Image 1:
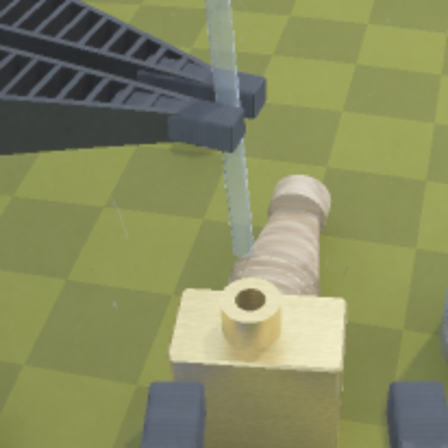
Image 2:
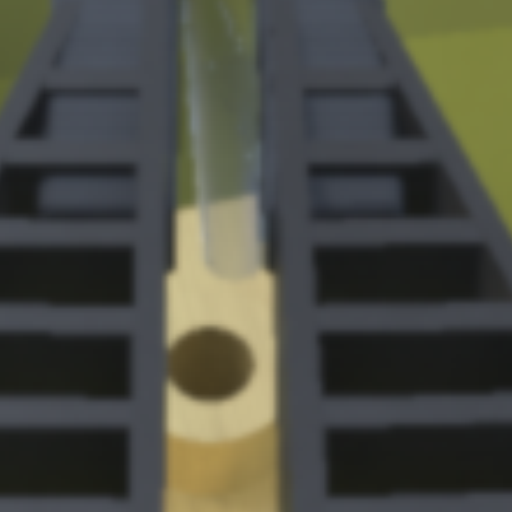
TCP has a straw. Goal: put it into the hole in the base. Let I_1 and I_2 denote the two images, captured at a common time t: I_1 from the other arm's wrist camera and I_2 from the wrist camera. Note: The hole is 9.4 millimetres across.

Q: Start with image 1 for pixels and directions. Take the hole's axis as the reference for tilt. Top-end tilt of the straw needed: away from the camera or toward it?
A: The top end needs tilting 4° toward the camera.

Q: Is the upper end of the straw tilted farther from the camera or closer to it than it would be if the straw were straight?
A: farther

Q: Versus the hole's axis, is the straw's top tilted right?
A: no

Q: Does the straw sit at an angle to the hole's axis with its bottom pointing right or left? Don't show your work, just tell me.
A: right

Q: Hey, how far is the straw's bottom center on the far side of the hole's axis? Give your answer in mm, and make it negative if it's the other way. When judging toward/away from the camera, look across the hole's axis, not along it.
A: -2

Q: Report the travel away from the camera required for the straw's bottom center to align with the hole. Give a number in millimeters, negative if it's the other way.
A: +2
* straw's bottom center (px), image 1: (243, 251)
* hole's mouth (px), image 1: (250, 299)
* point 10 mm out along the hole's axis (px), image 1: (249, 276)
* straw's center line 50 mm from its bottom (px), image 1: (227, 97)
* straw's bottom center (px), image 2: (234, 254)
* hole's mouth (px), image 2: (210, 364)
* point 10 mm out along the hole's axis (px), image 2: (211, 314)
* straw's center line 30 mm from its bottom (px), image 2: (223, 75)
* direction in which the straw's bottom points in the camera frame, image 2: [0.05, 0.70, 0.72]
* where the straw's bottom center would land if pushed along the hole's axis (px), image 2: (230, 367)
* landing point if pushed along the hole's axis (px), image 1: (246, 304)

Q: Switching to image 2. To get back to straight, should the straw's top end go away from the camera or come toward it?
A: Away
